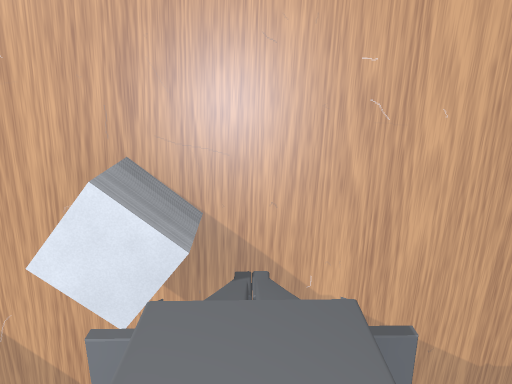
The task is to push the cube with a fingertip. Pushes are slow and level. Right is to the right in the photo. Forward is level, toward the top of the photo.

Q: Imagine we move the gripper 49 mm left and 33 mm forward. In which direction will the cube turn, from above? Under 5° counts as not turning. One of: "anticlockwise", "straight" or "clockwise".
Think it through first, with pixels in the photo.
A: The push goes from (251, 283) to (134, 214).
In the photo, it goes mostly left.
The center of mass is at (125, 237).
The push's line passes above the center of mass.
Pushing left, above the center of mass, turns it counterclockwise.
Answer: anticlockwise

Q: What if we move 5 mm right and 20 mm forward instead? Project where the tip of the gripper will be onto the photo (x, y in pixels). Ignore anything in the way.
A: (264, 242)

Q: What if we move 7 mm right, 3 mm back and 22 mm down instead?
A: (265, 266)

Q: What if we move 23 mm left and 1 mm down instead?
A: (199, 283)
